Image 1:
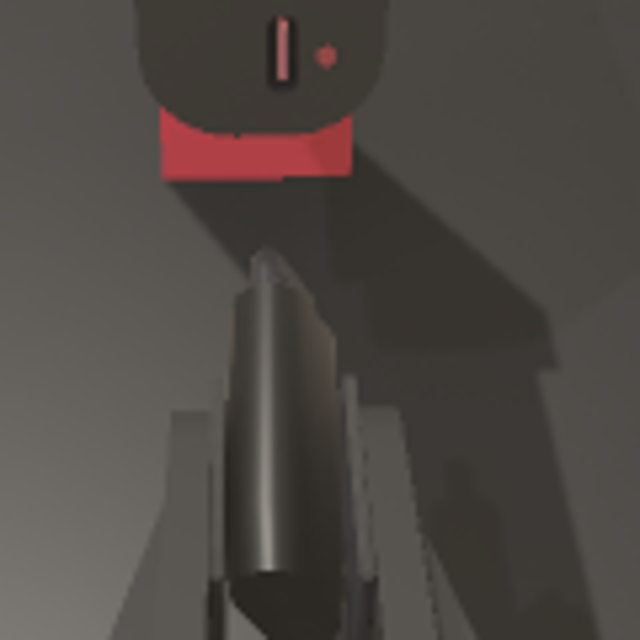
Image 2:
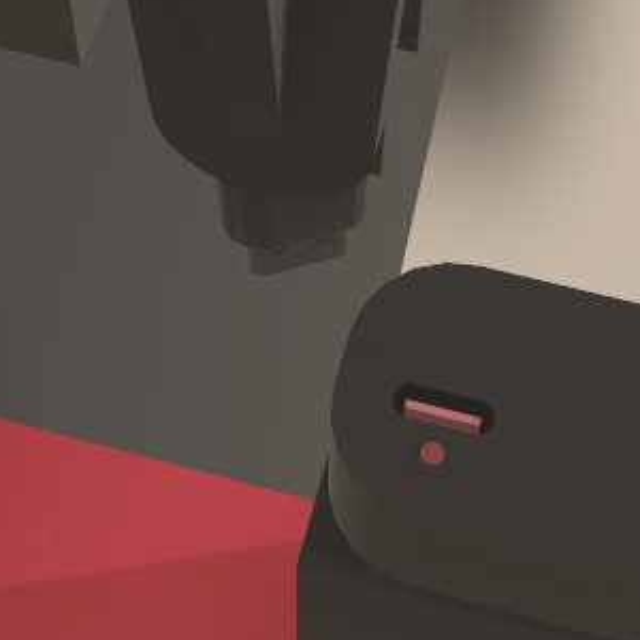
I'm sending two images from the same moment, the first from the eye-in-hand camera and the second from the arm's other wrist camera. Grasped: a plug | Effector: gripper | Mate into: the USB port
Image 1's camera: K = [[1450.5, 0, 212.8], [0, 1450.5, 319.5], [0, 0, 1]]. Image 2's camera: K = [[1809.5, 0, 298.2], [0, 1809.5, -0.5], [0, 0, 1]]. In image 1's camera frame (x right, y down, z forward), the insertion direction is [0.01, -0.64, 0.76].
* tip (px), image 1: [282, 276]
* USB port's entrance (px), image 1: [282, 55]
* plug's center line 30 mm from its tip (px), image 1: [284, 514]
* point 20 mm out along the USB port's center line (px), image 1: [288, 167]
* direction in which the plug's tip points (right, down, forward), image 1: [0.03, -0.67, 0.74]
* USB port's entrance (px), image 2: [443, 408]
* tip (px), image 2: [298, 255]
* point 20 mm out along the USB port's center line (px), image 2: [459, 293]
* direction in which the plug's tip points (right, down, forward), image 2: [0.02, 0.64, 0.77]
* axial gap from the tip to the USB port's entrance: 1.92 cm
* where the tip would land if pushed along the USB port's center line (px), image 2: [298, 367]
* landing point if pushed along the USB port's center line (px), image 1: [278, 164]
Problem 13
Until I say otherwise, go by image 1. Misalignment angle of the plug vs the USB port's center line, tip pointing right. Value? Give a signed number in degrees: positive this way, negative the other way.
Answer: +1.3
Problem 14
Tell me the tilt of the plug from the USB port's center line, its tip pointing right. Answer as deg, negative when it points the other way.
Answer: +1.3
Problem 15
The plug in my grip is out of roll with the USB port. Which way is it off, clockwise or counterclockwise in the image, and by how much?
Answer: Counterclockwise, by 31.1°.
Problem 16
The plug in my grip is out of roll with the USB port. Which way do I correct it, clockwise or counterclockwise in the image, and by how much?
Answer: Clockwise, by 31.1°.
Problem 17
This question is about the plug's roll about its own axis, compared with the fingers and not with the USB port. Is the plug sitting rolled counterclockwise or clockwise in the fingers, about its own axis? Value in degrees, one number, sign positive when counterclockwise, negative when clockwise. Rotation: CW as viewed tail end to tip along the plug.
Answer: +31.1
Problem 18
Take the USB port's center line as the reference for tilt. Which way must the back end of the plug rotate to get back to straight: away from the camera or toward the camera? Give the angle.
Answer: Toward the camera, 1.6°
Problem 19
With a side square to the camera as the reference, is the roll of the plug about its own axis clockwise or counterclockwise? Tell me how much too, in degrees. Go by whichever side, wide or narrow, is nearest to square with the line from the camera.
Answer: counterclockwise, 30.4°
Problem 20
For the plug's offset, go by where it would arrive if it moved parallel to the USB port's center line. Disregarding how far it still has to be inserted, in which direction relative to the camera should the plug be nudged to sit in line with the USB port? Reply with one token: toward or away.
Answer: toward
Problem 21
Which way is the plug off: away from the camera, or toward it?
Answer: away
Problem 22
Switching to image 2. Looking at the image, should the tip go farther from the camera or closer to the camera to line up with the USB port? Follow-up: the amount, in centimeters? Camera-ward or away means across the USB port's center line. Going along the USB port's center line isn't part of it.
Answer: closer, 0.28 cm
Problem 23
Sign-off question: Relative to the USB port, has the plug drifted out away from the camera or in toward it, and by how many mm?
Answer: Out away from the camera, 2.8 mm
